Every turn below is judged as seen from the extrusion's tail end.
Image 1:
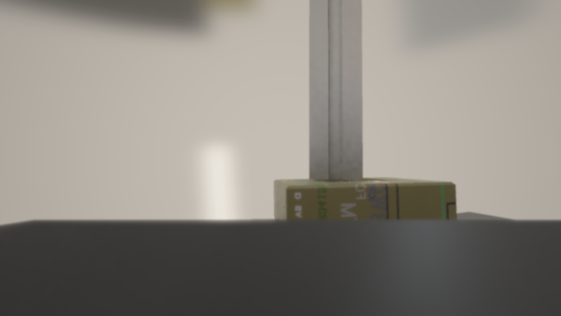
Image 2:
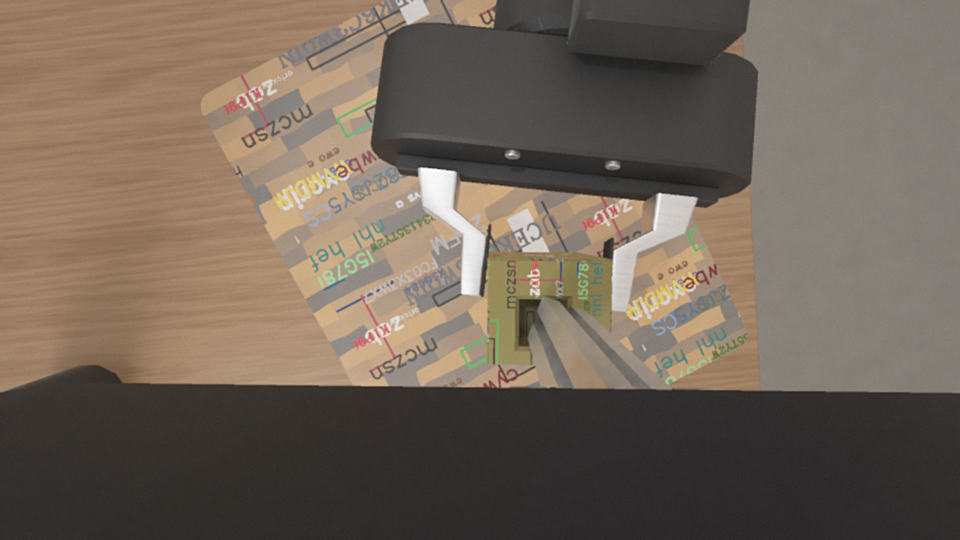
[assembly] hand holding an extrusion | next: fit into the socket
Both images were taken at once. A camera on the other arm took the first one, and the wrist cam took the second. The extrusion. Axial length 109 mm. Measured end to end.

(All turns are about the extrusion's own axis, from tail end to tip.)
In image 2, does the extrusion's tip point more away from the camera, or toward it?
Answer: Away
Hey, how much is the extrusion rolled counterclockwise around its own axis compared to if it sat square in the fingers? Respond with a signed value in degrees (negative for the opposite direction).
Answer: -19
